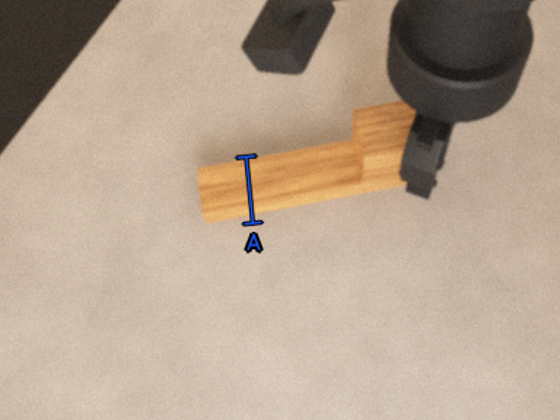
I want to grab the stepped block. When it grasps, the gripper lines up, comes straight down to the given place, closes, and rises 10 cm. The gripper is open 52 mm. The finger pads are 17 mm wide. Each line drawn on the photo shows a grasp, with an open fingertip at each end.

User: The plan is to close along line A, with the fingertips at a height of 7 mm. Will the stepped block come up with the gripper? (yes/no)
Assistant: yes
